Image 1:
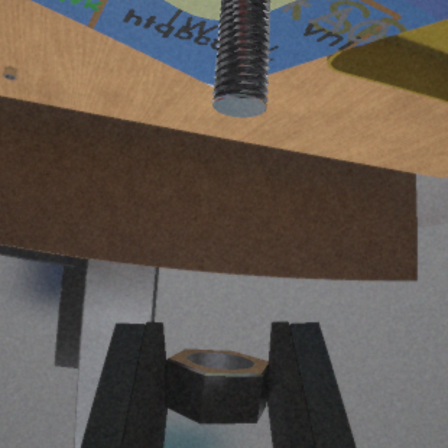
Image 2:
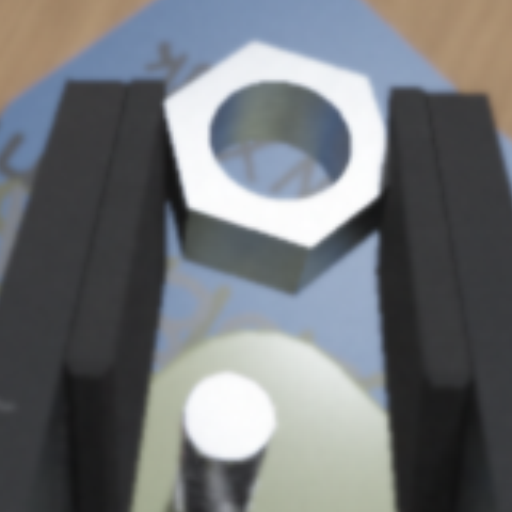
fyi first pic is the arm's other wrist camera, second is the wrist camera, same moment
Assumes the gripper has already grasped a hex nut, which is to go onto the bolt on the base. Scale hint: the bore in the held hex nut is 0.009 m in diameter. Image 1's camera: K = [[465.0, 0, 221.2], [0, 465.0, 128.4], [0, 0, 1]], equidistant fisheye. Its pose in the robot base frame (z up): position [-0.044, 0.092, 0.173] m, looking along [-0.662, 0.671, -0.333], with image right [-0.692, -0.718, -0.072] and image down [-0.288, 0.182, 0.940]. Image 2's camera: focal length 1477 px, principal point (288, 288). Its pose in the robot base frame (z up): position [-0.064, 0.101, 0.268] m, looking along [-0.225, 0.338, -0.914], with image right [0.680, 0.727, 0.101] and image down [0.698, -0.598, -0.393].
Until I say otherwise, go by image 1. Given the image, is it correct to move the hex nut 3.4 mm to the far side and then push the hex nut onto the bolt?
No. That move goes the wrong way. Swing the hex nut's back end 2° right and 5° to the near side, pivoting on its leading end. Move the hex nut 3.4 mm to the near side. Then slide it straight on.
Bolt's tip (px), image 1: (239, 108)
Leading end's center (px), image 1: (220, 360)
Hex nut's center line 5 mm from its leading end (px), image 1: (216, 394)
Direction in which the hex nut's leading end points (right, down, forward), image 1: [0.11, -0.96, 0.25]
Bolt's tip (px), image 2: (229, 416)
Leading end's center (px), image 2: (267, 198)
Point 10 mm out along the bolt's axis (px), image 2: (237, 377)
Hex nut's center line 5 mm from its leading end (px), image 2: (277, 156)
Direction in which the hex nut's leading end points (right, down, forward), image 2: [-0.14, 0.47, 0.87]
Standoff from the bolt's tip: 34.7 mm
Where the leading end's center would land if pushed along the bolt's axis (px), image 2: (231, 379)
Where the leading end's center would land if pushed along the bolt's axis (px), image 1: (237, 116)
